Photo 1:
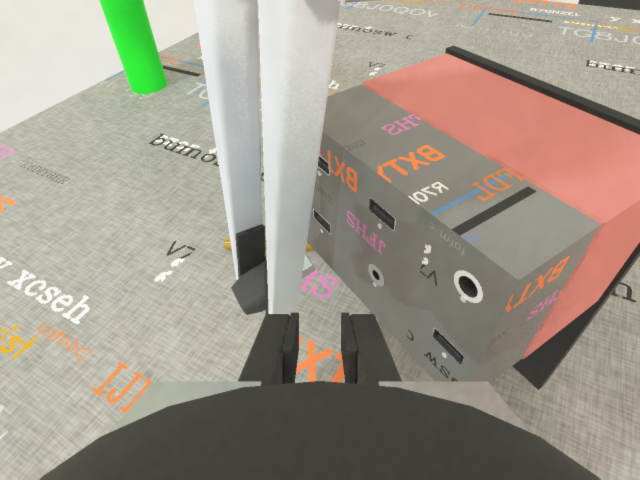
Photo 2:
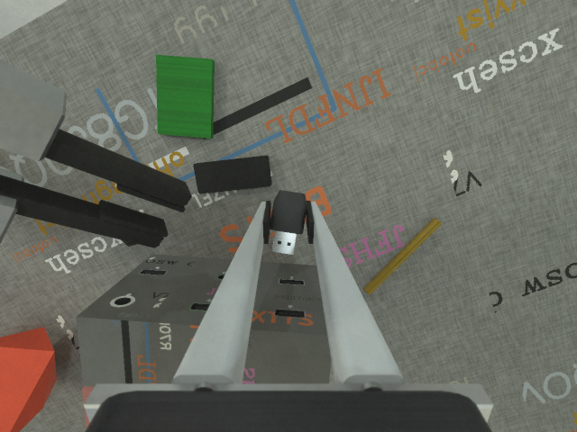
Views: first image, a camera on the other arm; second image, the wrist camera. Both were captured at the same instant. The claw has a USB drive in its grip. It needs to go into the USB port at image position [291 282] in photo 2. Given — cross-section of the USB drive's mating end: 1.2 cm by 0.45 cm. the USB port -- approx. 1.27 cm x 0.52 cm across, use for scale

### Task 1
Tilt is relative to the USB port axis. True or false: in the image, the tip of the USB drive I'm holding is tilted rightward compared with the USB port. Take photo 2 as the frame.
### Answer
False

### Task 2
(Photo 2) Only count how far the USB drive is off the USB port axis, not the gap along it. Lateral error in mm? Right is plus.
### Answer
-5.8 mm

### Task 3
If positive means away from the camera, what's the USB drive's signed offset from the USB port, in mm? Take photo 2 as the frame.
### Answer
+11.0 mm

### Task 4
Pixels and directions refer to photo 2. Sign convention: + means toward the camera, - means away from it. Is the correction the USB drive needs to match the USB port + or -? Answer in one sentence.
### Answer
The correction is +.

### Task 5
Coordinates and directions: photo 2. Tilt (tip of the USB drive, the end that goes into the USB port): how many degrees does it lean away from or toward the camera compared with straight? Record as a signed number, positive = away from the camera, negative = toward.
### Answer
-13.8°

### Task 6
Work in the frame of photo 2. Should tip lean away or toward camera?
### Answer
away

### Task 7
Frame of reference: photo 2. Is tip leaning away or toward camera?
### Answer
toward
